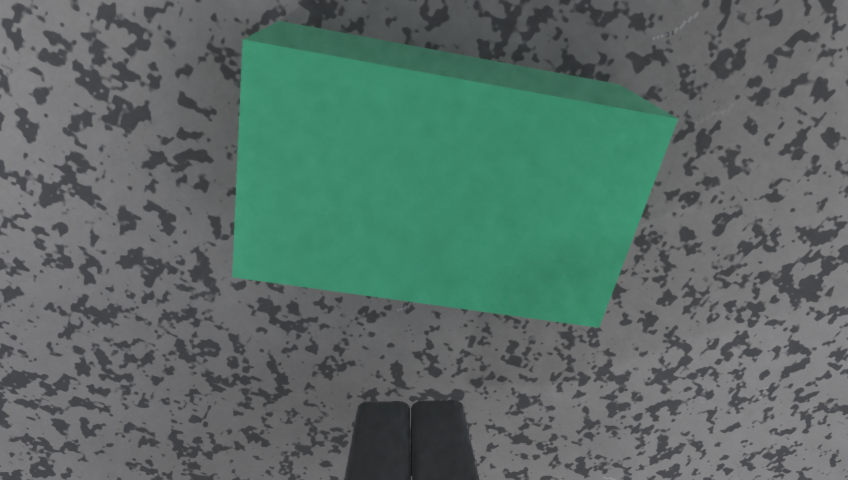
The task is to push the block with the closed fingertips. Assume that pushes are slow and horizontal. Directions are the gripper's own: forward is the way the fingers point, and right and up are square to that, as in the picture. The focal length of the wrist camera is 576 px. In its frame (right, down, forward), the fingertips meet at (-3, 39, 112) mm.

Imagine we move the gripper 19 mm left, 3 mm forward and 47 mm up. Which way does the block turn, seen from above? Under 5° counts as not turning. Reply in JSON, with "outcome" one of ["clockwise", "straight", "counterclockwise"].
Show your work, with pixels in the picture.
The push goes from (410, 441) to (286, 221).
In the picture, it goes mostly up.
The center of mass is at (439, 174). Projected to the push's height, it's at (440, 184).
The push's line passes left of the center of mass.
Pushing up, left of the center of mass, turns it clockwise.
Answer: {"outcome": "clockwise"}
